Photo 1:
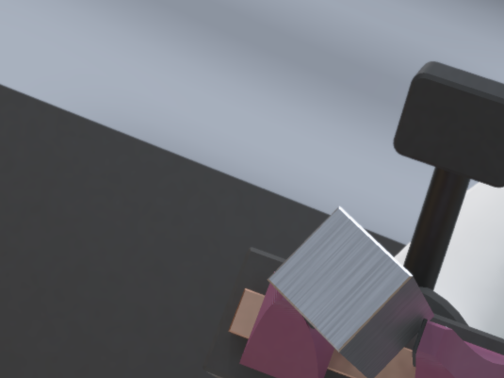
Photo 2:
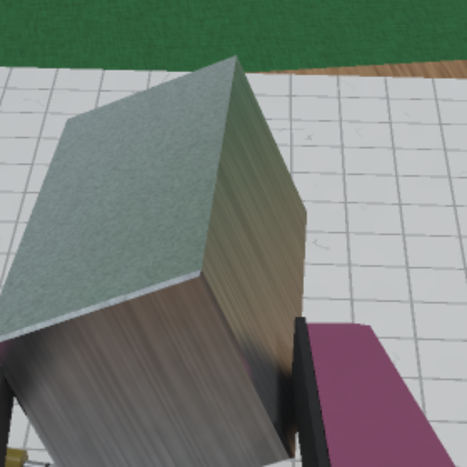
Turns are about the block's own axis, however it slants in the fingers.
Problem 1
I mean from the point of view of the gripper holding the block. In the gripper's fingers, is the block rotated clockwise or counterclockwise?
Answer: Counterclockwise

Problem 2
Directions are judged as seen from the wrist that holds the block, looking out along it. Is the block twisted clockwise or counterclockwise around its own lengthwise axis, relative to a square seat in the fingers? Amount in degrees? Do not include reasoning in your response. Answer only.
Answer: 24.6 deg counterclockwise

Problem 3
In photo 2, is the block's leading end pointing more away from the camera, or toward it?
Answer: Away
